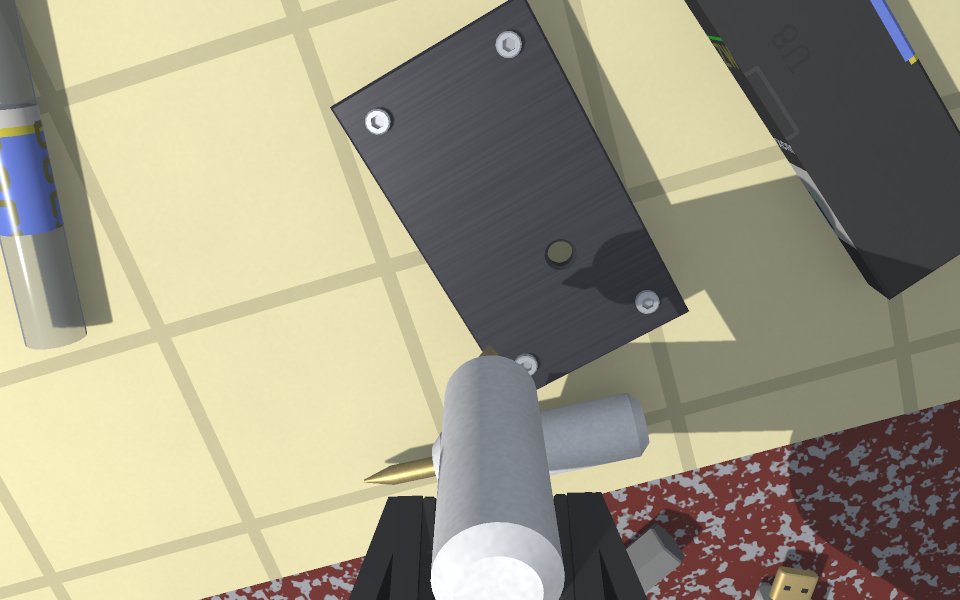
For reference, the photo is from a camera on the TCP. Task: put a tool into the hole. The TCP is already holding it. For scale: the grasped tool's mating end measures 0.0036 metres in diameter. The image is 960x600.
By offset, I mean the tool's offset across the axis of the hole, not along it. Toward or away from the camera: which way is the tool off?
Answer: Away from the camera
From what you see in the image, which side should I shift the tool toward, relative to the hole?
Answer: The right
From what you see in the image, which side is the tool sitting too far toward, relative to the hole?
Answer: The left
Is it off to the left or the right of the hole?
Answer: left
